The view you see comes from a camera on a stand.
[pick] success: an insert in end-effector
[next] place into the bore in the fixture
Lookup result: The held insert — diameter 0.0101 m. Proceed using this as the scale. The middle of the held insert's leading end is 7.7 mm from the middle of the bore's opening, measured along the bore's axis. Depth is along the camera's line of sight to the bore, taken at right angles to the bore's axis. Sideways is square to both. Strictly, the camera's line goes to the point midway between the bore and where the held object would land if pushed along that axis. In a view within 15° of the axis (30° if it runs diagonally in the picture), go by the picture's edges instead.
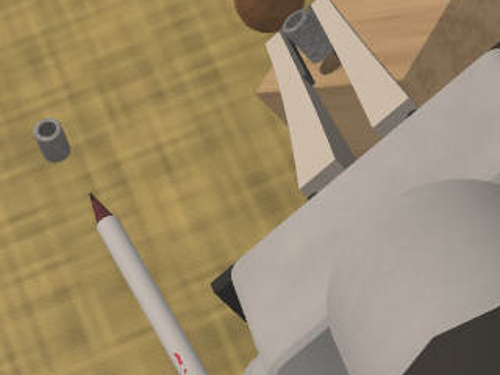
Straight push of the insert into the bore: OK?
Not yet. Move the insert 5 mm away from the viewer. Then guide it straight in.
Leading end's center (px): x=323, y=51
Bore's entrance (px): x=334, y=61
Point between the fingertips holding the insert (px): x=298, y=21
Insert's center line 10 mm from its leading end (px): x=303, y=30
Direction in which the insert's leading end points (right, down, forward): [0.56, 0.65, 0.51]
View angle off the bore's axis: 63°
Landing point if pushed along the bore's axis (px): x=337, y=67
